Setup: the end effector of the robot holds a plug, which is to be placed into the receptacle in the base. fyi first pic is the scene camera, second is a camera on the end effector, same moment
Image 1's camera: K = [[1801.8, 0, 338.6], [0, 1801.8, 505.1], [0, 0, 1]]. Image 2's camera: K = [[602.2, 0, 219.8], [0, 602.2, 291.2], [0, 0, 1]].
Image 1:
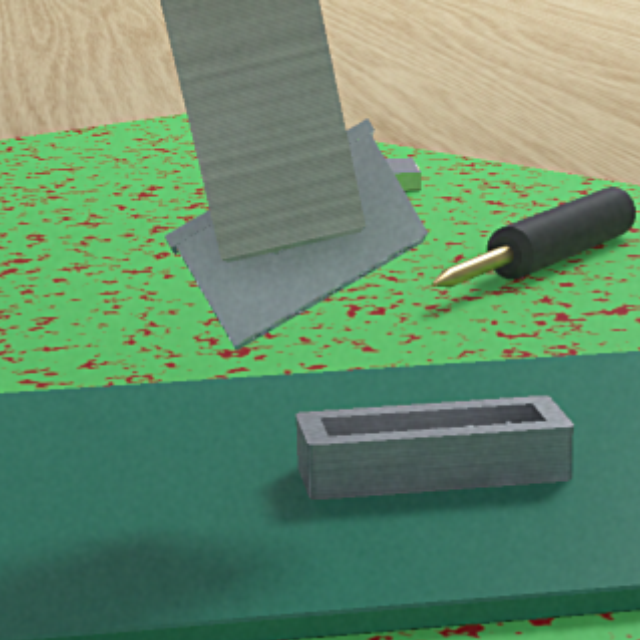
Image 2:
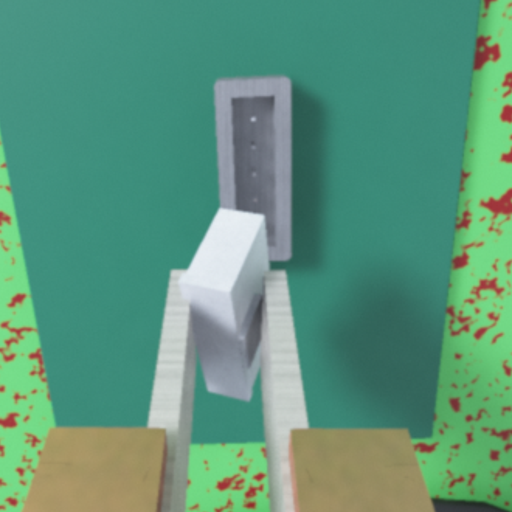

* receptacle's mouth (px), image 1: (432, 419)
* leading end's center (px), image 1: (331, 293)
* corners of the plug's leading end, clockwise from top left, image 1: (235, 347), (429, 234), (424, 242), (236, 351)
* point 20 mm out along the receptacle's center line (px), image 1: (431, 292)
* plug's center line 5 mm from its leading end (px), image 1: (314, 264)
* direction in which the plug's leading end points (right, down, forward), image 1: [0.50, 0.86, 0.03]
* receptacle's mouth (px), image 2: (254, 175)
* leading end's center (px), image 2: (250, 271)
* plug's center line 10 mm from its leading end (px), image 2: (234, 309)
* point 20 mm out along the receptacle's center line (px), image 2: (258, 198)
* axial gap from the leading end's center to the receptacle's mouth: 20.2 mm
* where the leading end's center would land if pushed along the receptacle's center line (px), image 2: (248, 239)
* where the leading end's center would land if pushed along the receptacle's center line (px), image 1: (334, 422)

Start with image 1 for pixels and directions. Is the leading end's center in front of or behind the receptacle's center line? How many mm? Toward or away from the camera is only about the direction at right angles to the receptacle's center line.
0.5 mm in front

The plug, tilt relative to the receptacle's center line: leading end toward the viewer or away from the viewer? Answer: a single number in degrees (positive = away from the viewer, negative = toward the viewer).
-18

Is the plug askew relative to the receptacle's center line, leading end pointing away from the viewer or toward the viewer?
toward

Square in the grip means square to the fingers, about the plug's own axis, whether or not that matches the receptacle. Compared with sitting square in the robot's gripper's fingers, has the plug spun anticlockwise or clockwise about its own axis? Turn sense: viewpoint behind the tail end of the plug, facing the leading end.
anticlockwise

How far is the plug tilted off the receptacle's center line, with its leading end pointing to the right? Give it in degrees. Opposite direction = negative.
29

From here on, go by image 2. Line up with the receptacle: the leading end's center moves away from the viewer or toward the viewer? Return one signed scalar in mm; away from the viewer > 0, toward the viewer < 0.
-14.7

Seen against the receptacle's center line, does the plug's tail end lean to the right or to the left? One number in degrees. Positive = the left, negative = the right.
22

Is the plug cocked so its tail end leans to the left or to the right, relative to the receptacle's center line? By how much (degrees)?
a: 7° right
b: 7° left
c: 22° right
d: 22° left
d
